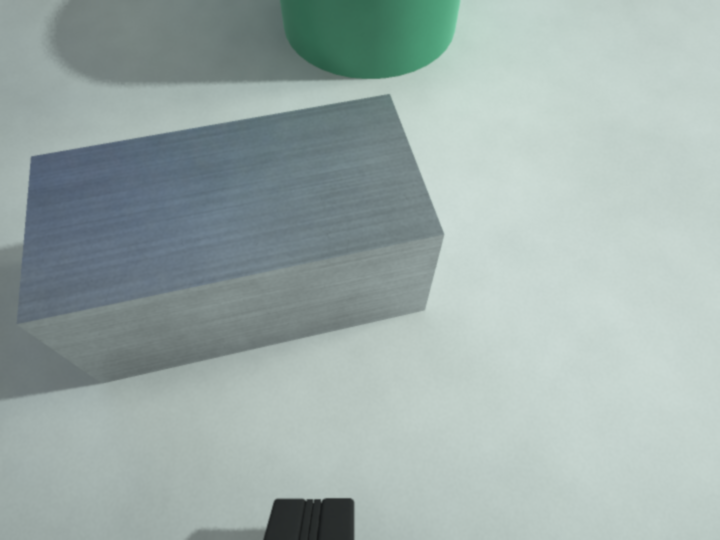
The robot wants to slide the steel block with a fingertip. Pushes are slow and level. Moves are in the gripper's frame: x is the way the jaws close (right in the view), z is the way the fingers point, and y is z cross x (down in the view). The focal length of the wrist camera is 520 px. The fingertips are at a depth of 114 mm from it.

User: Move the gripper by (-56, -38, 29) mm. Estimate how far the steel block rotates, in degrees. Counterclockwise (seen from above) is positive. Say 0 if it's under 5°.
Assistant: -14

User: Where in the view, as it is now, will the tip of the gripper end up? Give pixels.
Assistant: (111, 324)
